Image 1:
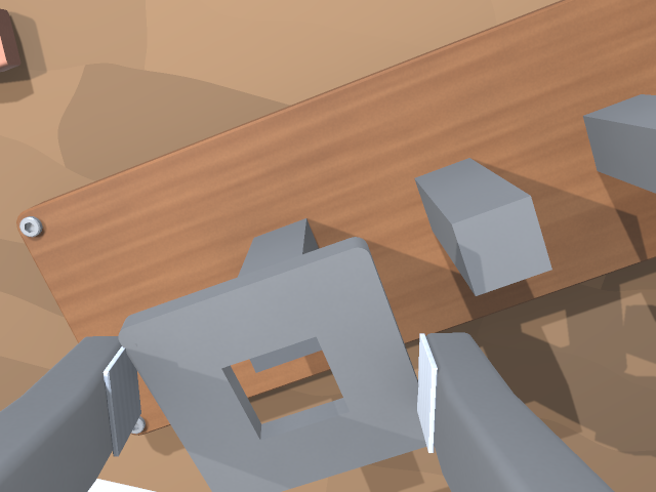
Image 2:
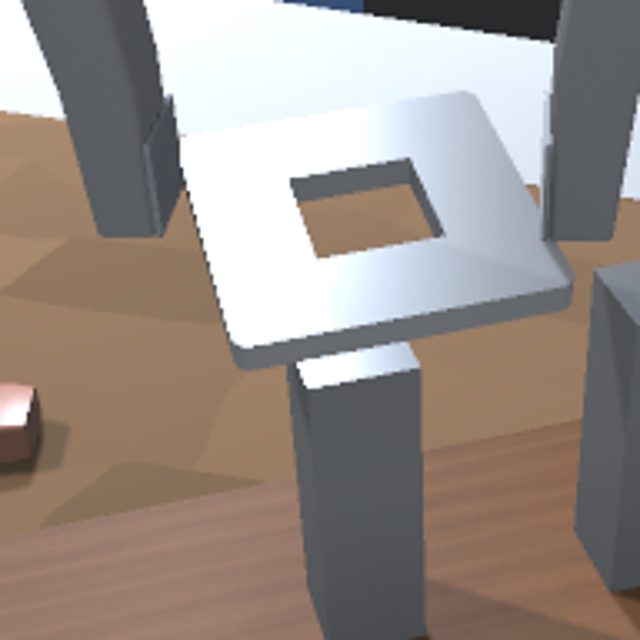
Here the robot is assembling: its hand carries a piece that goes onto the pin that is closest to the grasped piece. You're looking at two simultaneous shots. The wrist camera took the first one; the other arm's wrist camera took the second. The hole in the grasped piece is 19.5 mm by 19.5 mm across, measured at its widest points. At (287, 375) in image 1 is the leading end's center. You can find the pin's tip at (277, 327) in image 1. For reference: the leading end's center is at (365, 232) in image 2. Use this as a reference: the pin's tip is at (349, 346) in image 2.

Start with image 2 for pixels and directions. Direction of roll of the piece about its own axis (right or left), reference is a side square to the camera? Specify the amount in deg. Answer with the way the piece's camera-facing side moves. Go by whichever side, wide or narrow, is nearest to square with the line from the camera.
right, 14 degrees
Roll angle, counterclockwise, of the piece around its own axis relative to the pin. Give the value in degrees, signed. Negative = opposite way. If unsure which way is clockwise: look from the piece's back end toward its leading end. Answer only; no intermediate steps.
0
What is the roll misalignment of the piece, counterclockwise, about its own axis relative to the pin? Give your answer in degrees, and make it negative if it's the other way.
0
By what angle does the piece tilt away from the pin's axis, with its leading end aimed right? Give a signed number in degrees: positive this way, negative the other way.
-1
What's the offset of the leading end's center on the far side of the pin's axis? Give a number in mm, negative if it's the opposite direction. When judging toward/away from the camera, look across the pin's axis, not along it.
-1.8
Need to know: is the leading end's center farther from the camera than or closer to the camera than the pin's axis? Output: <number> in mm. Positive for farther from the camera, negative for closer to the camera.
-1.8
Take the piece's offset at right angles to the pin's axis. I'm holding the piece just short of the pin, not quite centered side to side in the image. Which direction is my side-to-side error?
Rightward.
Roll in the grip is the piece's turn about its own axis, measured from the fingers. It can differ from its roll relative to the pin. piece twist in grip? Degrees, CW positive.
-20°
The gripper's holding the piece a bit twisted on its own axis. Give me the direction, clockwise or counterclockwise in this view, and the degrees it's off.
Counterclockwise, 20°
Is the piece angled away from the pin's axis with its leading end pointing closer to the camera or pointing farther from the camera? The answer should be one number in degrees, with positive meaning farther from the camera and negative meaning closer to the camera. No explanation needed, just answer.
10
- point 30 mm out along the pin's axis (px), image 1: (265, 389)
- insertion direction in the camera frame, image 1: [-0.01, -0.28, 0.96]
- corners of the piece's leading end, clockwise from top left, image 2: (177, 164), (471, 114), (576, 309), (237, 375)
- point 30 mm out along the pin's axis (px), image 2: (339, 178)
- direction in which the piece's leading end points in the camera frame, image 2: [0.02, 0.65, 0.76]
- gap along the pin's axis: 21.7 mm
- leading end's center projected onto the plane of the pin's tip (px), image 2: (371, 351)
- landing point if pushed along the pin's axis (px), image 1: (292, 332)
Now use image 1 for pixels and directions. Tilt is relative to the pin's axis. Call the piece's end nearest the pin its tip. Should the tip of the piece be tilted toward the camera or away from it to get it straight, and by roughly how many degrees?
Away from the camera, 9°
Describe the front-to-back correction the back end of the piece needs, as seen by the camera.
Leaning toward the camera
